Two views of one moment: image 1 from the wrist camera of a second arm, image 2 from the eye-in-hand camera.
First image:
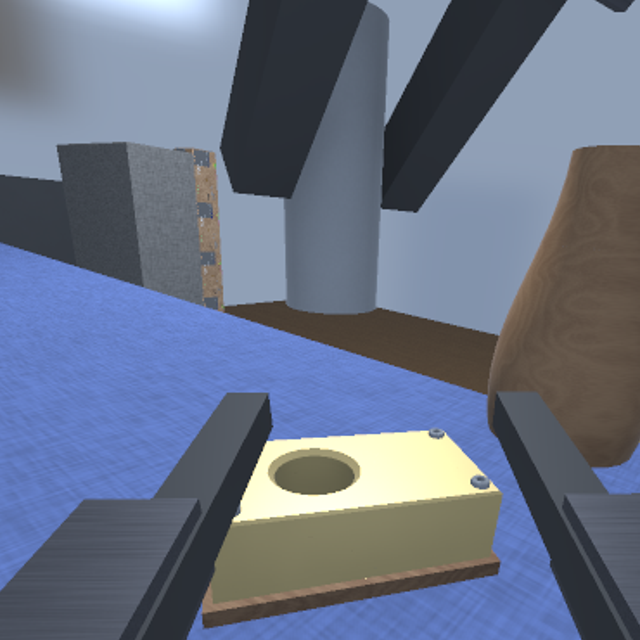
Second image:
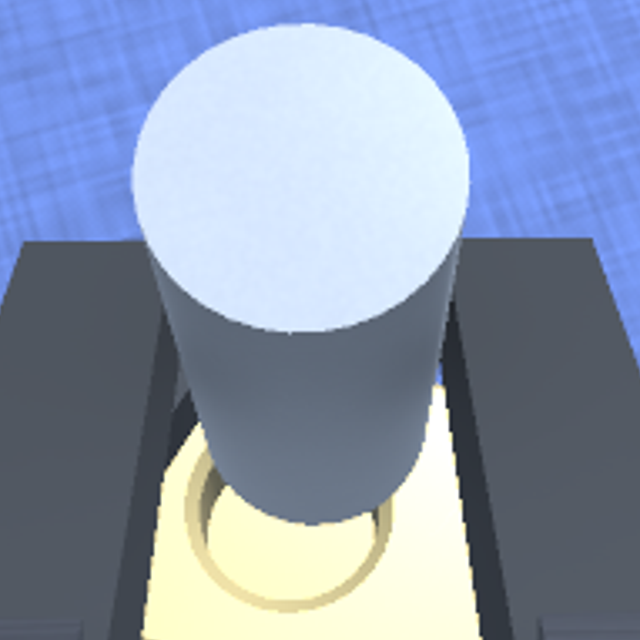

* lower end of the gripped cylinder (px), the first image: (331, 305)
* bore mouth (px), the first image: (315, 469)
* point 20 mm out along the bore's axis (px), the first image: (316, 412)
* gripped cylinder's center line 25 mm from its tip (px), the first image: (332, 209)
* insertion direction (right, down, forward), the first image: [-0.09, 0.92, 0.38]
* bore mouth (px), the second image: (289, 507)
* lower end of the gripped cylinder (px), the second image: (315, 414)
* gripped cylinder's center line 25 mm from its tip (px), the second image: (311, 344)
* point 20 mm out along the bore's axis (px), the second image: (287, 475)
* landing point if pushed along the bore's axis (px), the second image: (314, 511)
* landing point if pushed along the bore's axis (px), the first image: (326, 468)
